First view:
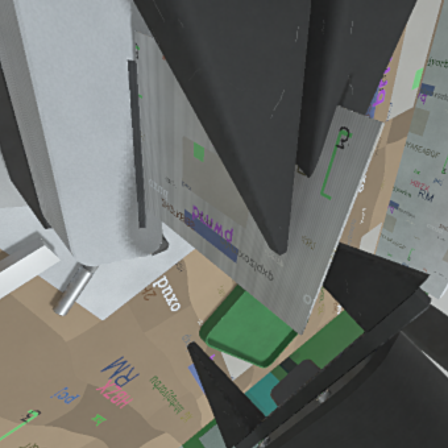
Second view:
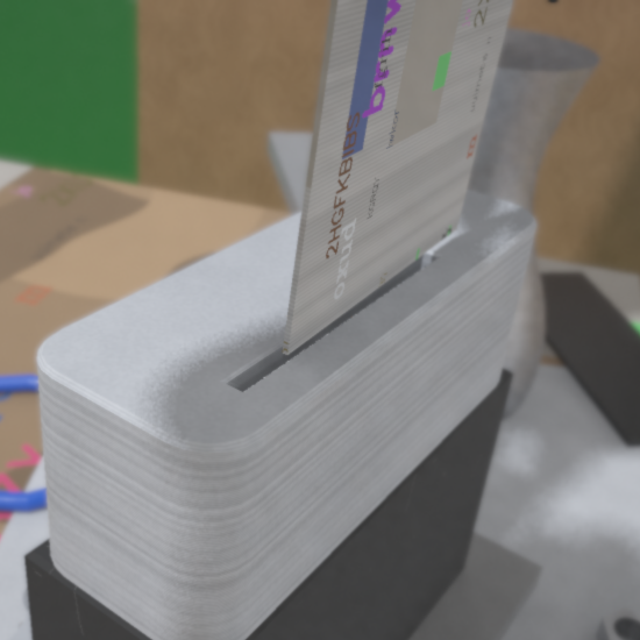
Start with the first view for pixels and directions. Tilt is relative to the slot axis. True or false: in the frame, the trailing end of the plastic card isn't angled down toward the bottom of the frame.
False
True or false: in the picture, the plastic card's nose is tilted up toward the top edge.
True
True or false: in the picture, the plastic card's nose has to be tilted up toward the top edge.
False
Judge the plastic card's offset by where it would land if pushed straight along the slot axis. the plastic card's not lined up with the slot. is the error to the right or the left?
to the right
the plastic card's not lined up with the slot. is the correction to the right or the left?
to the left
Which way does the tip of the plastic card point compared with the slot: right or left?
Left
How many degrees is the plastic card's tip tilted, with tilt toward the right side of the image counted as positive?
-3°
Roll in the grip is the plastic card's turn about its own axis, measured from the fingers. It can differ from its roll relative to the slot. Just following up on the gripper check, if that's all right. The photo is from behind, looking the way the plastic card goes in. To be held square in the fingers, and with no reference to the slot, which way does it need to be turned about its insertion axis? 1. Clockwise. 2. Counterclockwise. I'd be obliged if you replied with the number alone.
2
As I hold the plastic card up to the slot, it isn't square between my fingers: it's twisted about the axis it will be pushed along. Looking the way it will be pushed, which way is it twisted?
Clockwise
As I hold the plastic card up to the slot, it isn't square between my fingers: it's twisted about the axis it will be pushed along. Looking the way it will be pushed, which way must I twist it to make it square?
Counterclockwise
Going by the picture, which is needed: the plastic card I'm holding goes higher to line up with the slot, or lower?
lower
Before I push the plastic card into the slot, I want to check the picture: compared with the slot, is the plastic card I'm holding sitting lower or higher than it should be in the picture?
higher
